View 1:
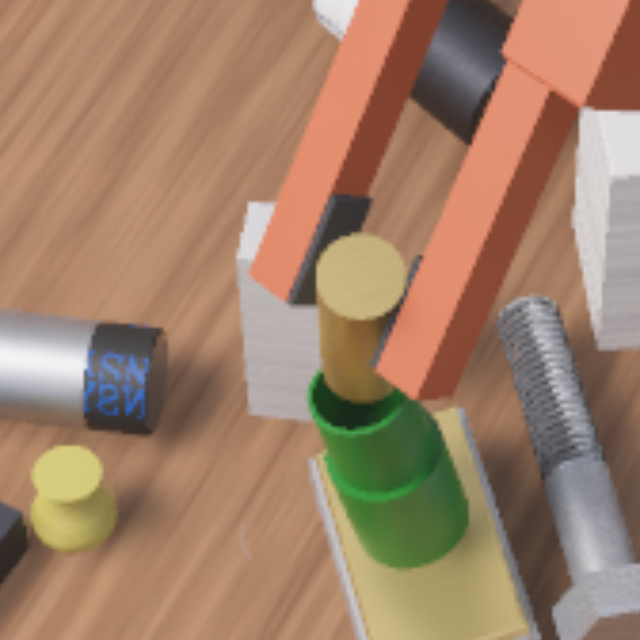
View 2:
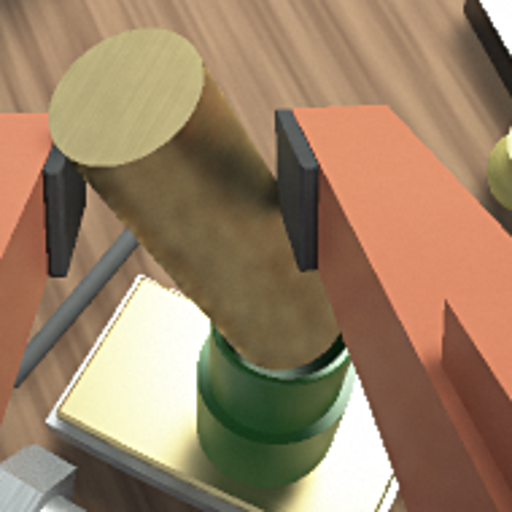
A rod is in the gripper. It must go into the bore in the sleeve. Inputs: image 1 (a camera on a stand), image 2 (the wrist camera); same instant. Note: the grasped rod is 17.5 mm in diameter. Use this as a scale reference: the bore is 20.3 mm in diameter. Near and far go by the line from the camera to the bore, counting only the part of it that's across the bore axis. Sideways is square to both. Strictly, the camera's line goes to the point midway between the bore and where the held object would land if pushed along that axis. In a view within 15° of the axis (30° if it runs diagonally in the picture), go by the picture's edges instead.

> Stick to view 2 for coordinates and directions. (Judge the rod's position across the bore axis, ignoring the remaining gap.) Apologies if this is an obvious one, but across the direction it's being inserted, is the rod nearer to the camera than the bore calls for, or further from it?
nearer
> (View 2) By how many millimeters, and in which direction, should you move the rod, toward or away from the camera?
3.0 mm away from the camera
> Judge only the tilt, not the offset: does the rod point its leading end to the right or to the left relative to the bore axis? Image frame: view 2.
right
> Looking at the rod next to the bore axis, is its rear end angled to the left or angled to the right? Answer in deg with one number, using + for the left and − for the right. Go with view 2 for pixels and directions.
21
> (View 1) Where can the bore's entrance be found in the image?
(358, 389)
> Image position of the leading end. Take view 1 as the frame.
(362, 363)
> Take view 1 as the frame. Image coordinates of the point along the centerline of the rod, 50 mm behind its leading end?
(361, 284)
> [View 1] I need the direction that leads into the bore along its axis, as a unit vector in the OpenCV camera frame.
[0.17, 0.53, 0.83]
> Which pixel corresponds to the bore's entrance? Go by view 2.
(286, 315)
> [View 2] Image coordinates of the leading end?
(286, 313)
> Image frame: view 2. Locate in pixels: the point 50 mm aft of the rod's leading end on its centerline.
(142, 120)
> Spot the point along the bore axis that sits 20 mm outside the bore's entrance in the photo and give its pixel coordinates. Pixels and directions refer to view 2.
(297, 256)
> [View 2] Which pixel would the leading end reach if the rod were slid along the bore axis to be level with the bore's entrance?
(282, 333)
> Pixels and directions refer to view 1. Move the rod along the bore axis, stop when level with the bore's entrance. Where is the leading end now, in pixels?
(370, 382)
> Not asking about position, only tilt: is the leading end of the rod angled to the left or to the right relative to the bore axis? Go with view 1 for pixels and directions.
left
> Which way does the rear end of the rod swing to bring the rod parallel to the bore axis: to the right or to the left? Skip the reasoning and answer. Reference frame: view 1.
left
